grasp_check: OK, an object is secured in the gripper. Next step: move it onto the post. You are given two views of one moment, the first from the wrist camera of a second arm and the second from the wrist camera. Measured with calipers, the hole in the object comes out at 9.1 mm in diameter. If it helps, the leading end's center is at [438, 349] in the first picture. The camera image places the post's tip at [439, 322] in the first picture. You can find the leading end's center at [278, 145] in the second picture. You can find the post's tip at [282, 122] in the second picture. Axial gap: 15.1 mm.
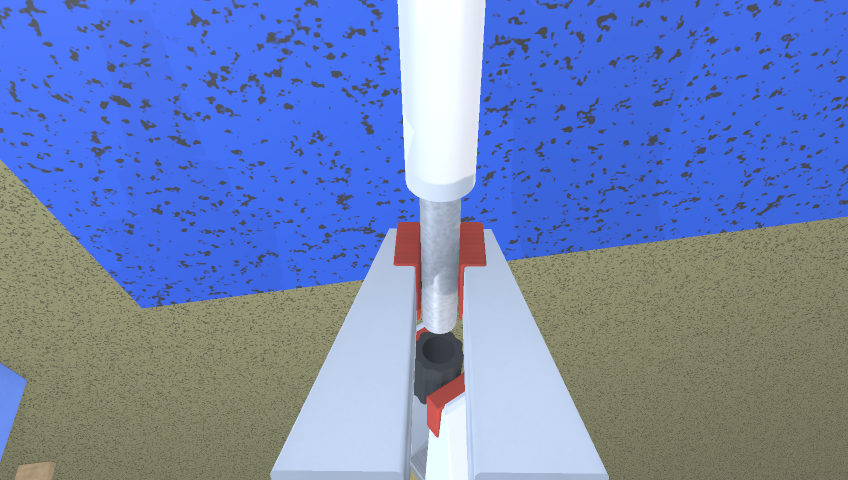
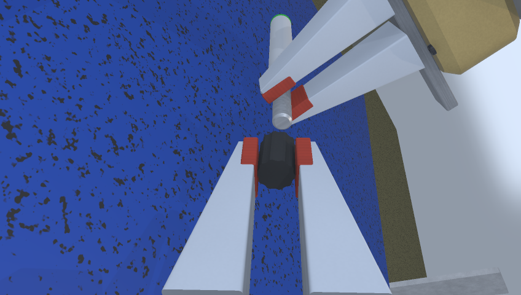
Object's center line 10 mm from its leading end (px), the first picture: [436, 369]
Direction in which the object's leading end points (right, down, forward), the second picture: [0.07, -0.56, 0.82]
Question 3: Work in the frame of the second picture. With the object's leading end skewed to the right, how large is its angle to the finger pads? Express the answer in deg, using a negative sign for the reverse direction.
3
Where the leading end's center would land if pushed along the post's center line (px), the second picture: [278, 124]
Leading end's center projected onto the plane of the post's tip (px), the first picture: [438, 316]
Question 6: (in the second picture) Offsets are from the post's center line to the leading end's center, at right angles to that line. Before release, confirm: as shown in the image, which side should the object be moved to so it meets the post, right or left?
Right
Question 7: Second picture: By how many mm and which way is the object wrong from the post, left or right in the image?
1.8 mm left
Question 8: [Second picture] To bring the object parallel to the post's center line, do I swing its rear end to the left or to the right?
Right
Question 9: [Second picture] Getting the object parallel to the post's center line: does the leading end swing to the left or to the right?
Left
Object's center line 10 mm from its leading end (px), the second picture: [276, 160]
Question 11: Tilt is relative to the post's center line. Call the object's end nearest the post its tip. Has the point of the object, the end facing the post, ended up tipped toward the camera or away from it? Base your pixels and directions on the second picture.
Away from it
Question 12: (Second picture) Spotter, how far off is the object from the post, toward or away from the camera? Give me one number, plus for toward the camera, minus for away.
-0.9 mm
